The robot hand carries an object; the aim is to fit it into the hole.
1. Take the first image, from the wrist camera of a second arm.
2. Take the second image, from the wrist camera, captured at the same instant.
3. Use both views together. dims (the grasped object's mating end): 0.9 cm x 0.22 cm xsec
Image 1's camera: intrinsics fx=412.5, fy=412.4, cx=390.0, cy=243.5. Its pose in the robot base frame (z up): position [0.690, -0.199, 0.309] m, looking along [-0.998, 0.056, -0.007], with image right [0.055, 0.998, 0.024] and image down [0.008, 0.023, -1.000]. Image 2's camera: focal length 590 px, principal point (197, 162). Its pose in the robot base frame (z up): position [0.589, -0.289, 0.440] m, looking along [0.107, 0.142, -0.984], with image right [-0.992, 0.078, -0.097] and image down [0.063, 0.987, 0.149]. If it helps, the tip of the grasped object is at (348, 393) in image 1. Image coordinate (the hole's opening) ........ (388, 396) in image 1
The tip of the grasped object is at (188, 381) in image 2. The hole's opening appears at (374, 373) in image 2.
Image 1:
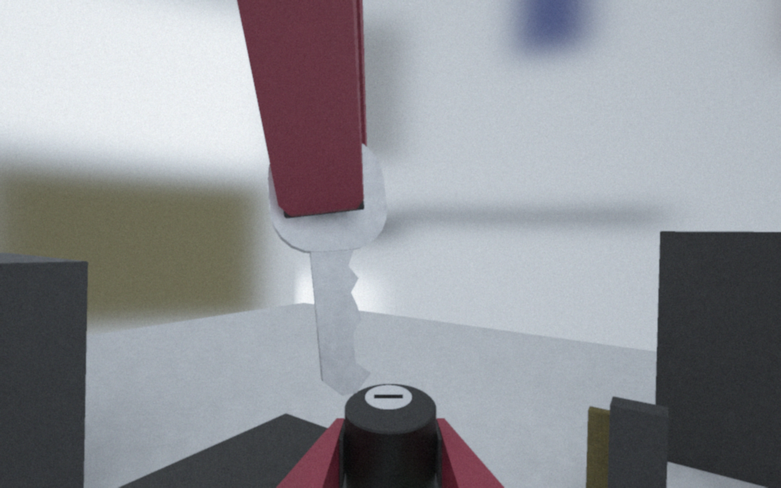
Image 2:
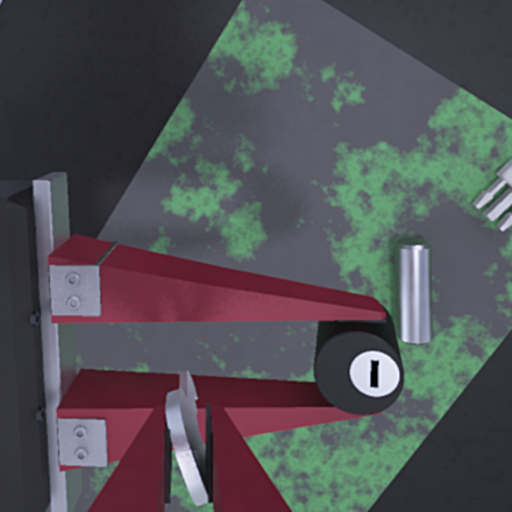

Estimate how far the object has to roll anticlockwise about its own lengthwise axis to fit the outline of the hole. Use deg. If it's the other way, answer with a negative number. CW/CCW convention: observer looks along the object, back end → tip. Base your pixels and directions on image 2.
-19
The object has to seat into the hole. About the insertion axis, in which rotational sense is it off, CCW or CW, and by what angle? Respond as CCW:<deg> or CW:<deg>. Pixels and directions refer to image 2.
CCW:19
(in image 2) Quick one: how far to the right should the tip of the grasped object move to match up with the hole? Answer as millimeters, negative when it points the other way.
+53.6
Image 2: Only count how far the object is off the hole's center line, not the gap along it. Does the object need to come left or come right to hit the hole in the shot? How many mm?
Right, 53.6 mm
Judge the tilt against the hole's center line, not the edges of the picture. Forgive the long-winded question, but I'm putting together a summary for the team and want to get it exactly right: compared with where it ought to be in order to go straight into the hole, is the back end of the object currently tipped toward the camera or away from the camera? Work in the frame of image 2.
Toward
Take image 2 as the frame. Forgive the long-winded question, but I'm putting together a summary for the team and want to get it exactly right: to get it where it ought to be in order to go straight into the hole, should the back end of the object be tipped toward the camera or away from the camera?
Away
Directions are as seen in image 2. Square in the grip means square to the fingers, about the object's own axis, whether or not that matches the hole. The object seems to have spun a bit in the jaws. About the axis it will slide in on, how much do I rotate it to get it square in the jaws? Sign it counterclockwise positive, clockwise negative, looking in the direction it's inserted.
-19°
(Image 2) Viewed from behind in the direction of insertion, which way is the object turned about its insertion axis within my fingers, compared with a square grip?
Anticlockwise
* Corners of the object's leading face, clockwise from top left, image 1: (339, 393), (353, 390), (356, 392), (342, 395)
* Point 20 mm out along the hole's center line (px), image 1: (388, 337)
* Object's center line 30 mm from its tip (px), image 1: (332, 231)
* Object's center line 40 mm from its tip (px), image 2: (189, 450)
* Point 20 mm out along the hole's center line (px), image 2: (378, 406)
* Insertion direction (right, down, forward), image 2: [0.24, -0.13, 0.96]
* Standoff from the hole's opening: 30.0 mm
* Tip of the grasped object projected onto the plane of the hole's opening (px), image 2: (211, 339)
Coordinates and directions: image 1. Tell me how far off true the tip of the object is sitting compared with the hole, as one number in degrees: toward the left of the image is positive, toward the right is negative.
-6°
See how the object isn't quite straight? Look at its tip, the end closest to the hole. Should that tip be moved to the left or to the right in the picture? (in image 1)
Left
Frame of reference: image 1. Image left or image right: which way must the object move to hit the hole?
Image right
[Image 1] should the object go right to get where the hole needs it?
yes
